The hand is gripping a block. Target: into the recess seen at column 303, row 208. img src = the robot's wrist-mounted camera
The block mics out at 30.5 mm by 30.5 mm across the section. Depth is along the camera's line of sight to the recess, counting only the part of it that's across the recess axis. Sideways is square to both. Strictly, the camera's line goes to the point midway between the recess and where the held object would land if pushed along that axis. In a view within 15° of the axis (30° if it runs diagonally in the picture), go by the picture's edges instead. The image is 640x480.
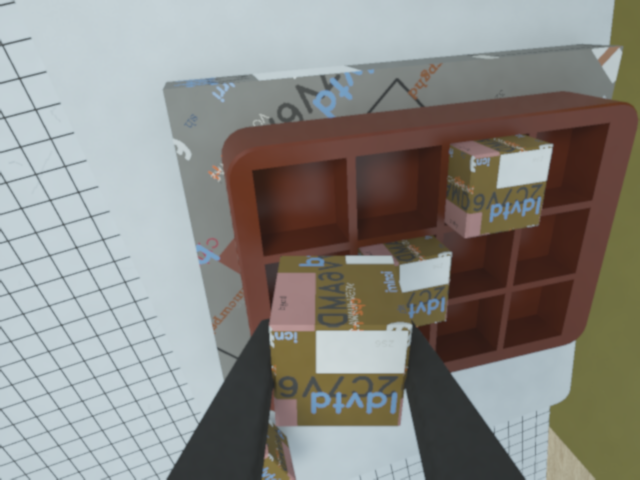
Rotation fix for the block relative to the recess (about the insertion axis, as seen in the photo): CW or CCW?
CCW

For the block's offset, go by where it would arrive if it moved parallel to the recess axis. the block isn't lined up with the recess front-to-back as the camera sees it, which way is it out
back, away from the camera

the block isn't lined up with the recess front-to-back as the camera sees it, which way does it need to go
forward, toward the camera

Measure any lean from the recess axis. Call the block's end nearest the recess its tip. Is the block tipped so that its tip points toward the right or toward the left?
Its tip points toward the right.
